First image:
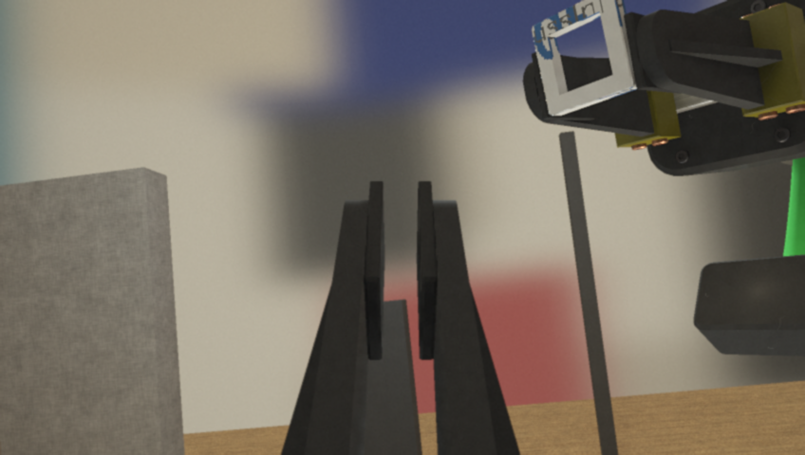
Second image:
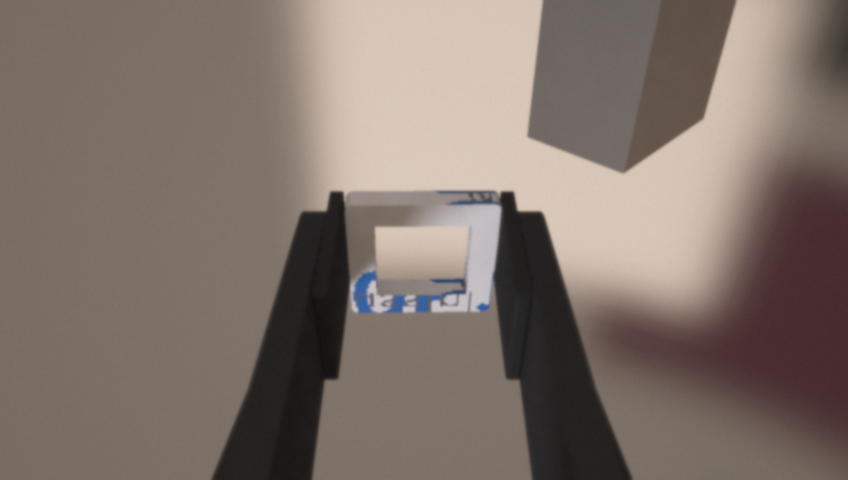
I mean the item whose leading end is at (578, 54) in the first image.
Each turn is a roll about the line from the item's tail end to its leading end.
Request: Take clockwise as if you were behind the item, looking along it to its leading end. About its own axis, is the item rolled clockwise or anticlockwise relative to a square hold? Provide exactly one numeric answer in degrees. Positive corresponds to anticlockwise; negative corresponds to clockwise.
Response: -1
